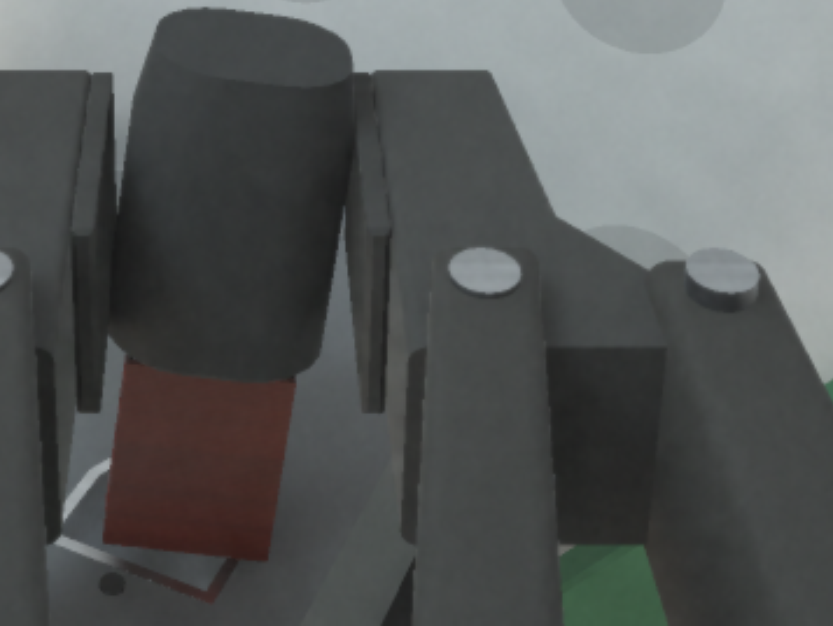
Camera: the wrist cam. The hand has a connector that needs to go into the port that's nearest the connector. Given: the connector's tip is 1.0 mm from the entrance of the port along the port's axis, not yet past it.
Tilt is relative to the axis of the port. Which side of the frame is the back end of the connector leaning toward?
Right

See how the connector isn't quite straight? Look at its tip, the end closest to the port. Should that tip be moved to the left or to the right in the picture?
Right

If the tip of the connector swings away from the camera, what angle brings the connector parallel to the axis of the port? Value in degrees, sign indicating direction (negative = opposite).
5

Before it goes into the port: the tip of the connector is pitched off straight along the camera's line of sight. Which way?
Toward the lens

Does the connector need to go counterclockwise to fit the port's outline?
No

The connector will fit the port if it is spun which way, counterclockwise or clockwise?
clockwise

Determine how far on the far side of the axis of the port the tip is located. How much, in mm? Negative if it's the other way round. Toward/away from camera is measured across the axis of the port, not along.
0

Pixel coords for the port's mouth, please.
(163, 511)

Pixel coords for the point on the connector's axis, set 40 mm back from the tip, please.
(253, 50)

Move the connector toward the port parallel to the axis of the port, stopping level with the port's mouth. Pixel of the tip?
(185, 515)

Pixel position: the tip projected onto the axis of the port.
(164, 501)

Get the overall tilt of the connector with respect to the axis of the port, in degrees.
7°
